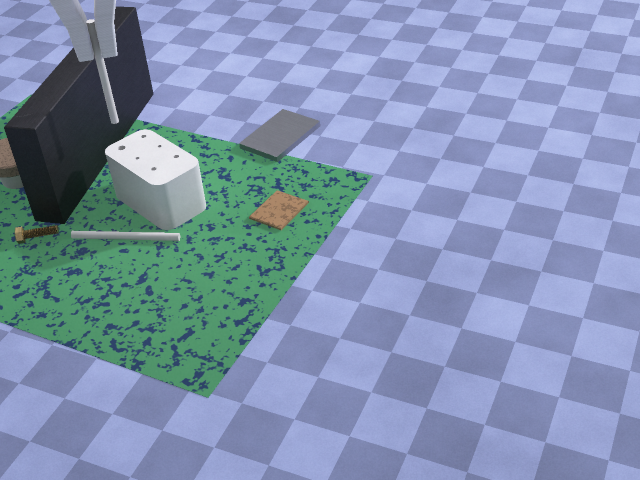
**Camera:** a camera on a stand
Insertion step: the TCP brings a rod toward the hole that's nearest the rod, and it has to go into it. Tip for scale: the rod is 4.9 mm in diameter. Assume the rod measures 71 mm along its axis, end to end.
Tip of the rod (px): (114, 121)
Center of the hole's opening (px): (121, 147)
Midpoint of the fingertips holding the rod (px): (97, 51)
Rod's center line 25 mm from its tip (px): (106, 87)
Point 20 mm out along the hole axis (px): (115, 122)
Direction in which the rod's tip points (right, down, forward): [0.06, 0.76, 0.65]
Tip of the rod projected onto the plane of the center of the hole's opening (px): (121, 147)
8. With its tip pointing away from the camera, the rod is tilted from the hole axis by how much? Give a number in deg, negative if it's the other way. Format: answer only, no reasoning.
0.3
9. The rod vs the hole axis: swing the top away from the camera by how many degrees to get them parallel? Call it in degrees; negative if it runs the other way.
0.3
